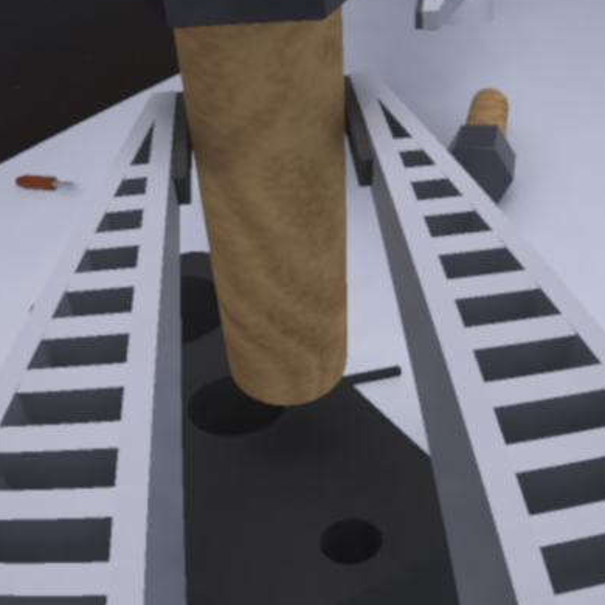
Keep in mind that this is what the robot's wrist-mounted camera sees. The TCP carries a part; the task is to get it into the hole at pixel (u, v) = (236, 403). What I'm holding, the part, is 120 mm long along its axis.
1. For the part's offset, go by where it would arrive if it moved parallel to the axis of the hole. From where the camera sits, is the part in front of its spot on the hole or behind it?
in front
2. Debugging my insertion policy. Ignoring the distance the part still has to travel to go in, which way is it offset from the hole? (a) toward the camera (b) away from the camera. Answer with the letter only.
a
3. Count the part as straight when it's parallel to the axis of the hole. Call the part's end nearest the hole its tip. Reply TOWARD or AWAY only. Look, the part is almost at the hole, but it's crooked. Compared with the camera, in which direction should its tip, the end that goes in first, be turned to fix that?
TOWARD
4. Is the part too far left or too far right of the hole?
right
